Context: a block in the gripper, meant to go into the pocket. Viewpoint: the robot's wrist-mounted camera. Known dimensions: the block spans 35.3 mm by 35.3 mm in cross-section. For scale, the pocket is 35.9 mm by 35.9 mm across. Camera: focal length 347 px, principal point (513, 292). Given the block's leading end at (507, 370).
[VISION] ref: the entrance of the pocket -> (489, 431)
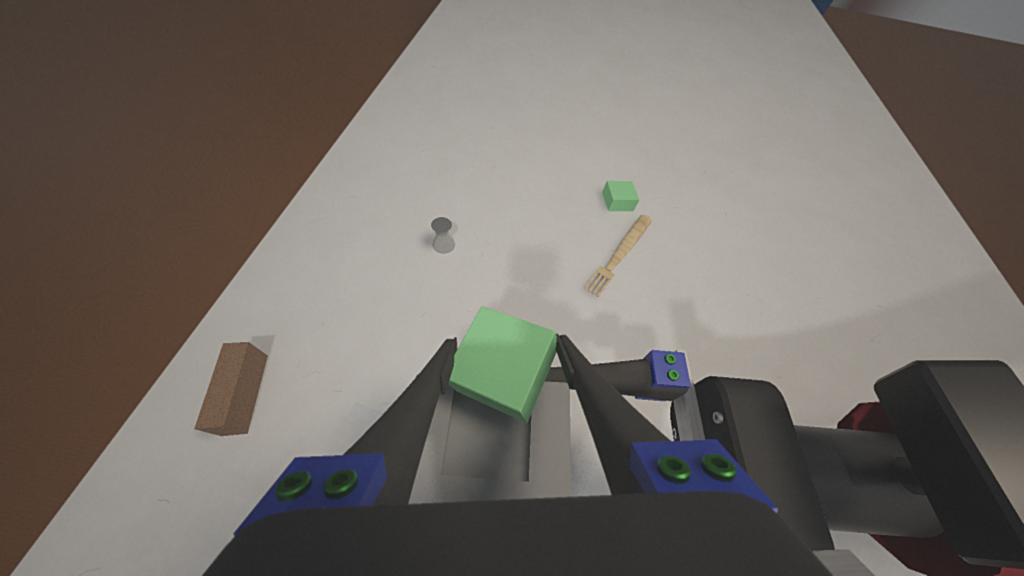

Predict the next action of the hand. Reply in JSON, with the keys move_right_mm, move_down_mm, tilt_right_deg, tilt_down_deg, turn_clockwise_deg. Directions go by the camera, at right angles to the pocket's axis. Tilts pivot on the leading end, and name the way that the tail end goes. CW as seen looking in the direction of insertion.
{"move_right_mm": -7.9, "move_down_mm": 25.3, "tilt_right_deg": 8, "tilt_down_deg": 0, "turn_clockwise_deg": -21}

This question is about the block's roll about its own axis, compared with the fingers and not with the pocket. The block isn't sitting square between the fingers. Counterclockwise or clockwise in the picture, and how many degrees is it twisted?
Clockwise, 27.3°

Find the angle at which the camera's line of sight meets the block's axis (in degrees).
21.5

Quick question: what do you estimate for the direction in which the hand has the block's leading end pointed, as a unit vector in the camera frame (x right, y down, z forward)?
[0.16, 0.52, 0.84]

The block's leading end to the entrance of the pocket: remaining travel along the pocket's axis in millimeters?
Can't tell exactly when looking along the axis: roughly 0 to 17 mm. A side view would settle it.

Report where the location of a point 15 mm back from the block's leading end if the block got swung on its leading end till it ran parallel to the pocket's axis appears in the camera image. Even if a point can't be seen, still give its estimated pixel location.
(506, 358)

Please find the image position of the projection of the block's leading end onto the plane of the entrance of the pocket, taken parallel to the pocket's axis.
(507, 374)
